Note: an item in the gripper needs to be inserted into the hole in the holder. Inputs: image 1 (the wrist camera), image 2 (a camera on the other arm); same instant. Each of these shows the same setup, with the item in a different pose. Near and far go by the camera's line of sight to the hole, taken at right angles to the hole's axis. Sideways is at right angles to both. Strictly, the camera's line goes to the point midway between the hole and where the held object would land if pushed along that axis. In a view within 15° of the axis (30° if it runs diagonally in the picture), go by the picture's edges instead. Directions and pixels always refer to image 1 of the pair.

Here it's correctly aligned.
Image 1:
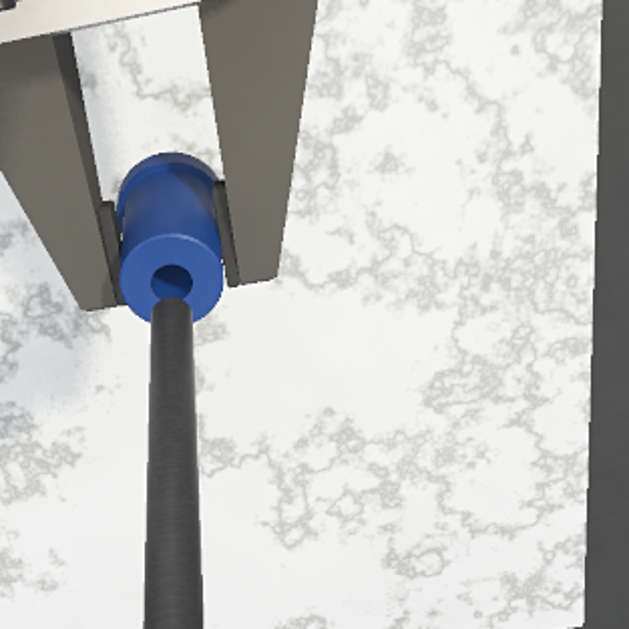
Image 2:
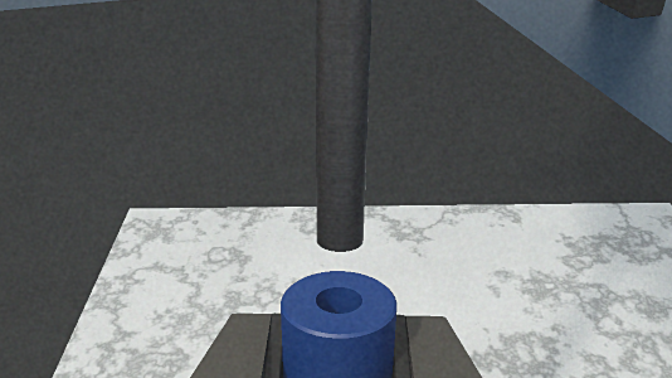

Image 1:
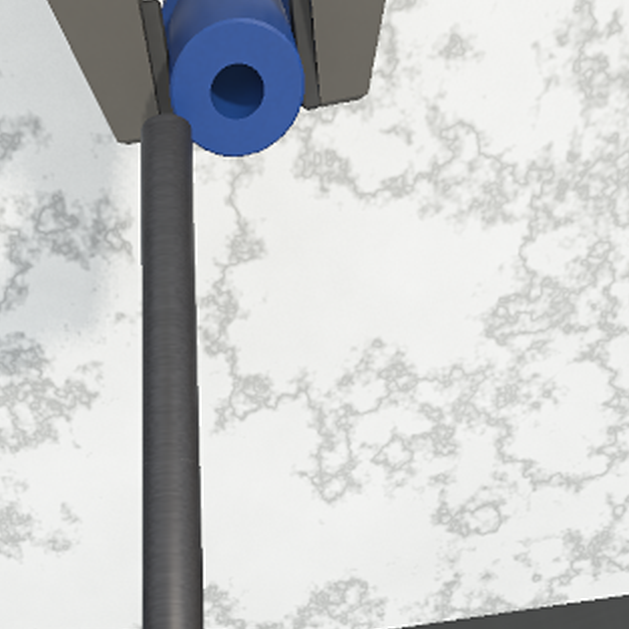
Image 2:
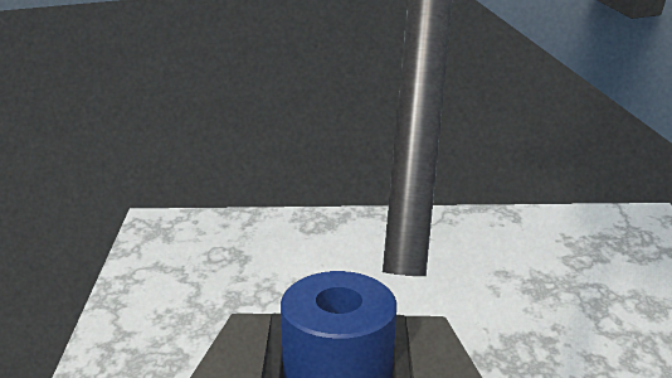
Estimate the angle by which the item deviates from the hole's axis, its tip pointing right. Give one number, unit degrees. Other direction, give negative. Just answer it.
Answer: 2
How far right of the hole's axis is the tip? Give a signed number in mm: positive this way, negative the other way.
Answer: -9.6
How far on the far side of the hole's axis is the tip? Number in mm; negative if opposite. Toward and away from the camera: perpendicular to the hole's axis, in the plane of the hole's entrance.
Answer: 2.9
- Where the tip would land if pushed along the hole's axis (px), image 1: [166, 121]

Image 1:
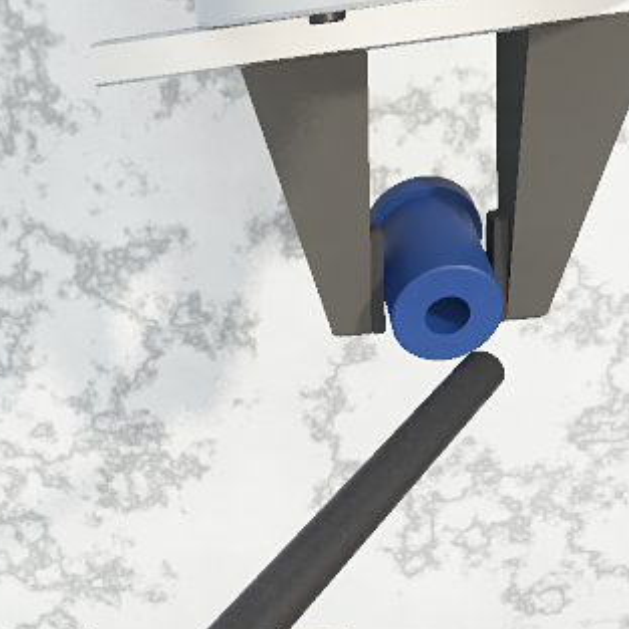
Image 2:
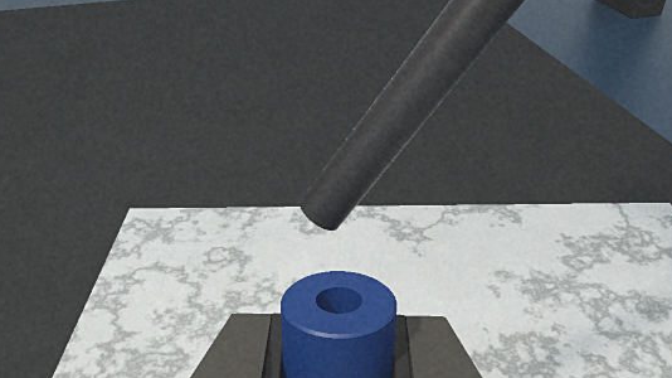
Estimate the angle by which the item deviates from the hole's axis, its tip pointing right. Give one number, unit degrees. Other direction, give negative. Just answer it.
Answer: 29
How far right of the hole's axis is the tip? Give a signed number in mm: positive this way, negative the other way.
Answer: 2.3
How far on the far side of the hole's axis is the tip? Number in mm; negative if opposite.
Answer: 2.5
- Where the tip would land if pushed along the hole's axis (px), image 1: [465, 322]

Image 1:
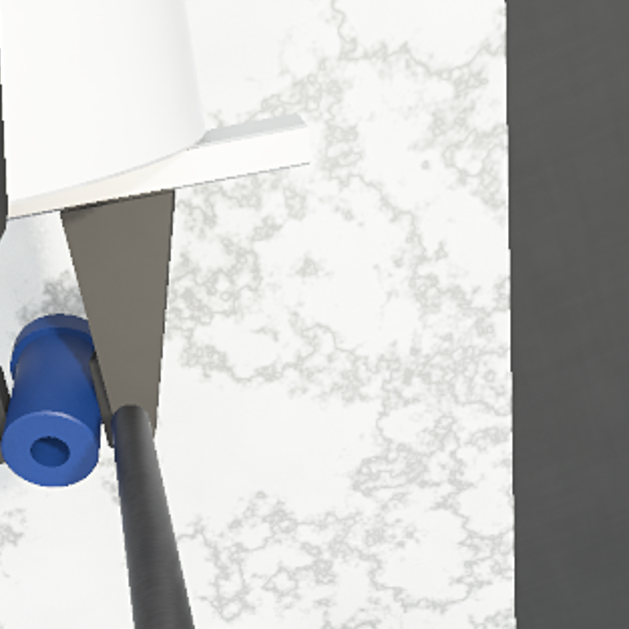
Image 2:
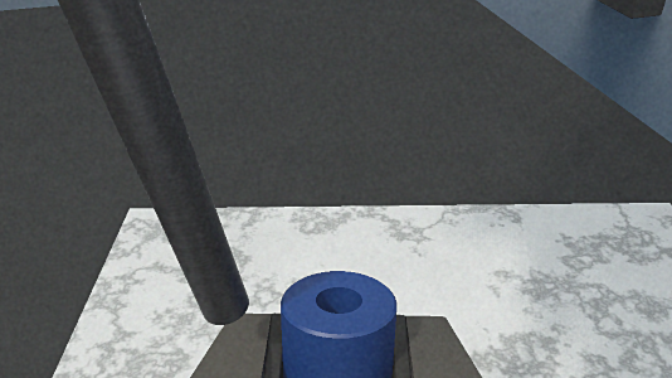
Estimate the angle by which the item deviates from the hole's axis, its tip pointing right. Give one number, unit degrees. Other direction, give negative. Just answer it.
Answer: -3
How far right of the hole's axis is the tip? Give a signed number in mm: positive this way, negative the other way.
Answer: 13.4
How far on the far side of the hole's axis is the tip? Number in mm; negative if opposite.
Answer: -10.1
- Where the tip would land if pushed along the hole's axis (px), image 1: [130, 414]
